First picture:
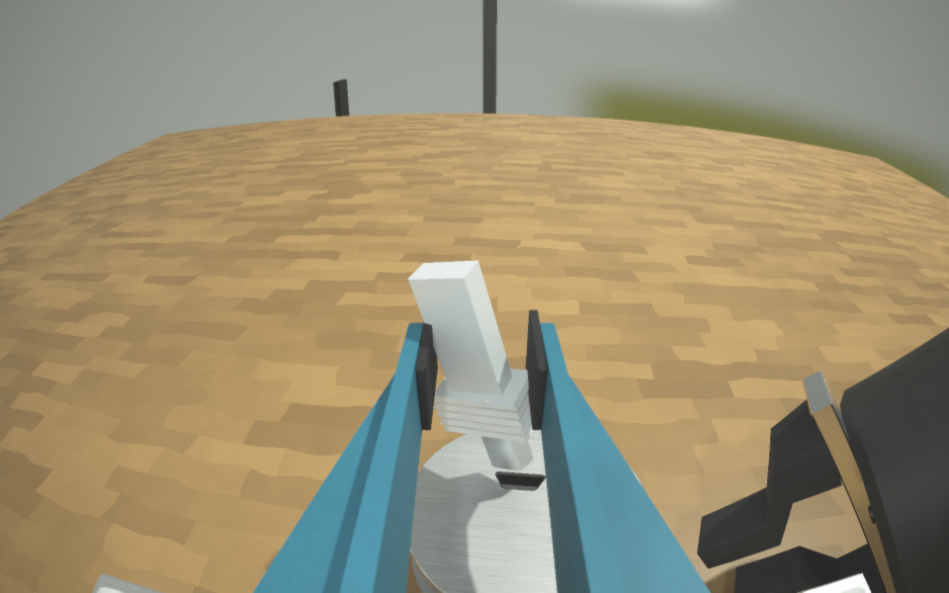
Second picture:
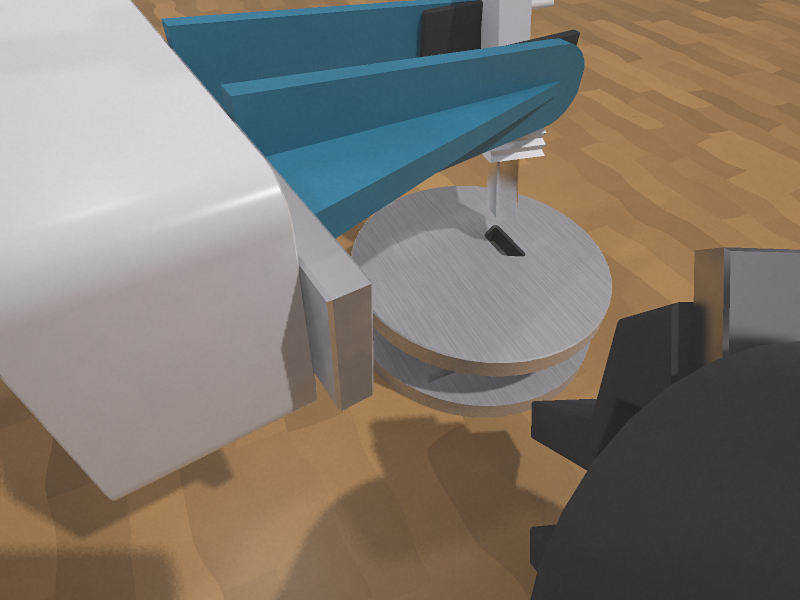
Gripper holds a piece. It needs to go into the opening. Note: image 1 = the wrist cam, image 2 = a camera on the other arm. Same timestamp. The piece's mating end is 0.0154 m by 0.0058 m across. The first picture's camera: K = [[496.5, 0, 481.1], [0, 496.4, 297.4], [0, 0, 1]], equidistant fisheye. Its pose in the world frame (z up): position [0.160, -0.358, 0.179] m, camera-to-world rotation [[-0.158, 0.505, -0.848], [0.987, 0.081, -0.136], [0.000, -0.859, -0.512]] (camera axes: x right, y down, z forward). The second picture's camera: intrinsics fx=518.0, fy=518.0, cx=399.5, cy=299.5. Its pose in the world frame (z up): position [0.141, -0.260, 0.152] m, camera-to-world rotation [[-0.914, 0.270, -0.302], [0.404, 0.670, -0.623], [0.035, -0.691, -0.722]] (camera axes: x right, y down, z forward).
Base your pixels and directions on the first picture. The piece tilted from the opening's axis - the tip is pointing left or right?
right
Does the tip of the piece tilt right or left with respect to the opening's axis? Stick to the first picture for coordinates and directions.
right
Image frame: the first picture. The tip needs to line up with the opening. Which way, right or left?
right
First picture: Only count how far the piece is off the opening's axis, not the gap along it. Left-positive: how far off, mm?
3.9 mm
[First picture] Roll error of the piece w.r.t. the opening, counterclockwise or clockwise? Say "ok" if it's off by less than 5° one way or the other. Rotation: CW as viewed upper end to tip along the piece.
clockwise
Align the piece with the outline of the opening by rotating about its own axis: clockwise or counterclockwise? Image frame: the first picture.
counterclockwise
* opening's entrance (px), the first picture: (519, 481)
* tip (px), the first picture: (509, 462)
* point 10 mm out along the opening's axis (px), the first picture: (521, 462)
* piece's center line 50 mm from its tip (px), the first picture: (465, 337)
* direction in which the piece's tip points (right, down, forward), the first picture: [0.26, 0.84, 0.47]
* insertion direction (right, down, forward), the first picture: [0.00, 0.86, 0.51]
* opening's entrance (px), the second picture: (502, 242)
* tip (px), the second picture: (500, 211)
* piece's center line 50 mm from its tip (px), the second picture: (504, 31)
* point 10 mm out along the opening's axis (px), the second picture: (508, 216)
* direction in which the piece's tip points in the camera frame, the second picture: [0.08, 0.84, 0.54]
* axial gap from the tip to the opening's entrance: 9.4 mm
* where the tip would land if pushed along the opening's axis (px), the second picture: (495, 234)
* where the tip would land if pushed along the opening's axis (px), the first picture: (507, 480)
